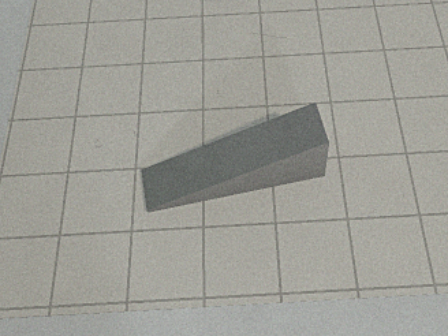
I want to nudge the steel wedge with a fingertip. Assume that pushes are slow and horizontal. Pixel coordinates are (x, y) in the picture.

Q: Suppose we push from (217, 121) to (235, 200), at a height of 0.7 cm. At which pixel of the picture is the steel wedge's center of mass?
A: (257, 158)

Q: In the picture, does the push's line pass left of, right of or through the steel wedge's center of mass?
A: Left of it

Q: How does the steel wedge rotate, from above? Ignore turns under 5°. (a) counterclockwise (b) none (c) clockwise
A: a
